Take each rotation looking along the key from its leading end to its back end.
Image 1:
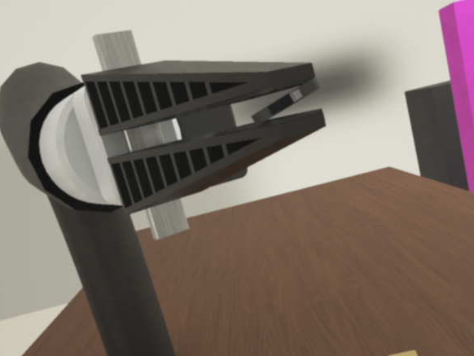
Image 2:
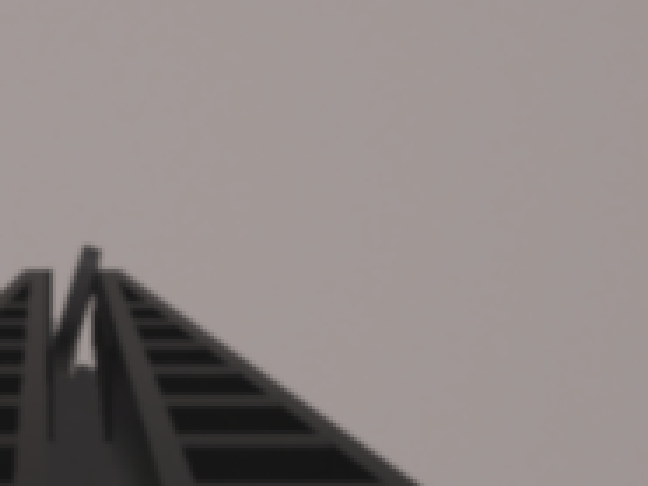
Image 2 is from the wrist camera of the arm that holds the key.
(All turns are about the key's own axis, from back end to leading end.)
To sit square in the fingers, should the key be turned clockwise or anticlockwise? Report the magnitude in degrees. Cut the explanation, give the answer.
Clockwise, 17°

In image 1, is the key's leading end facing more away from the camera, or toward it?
Toward
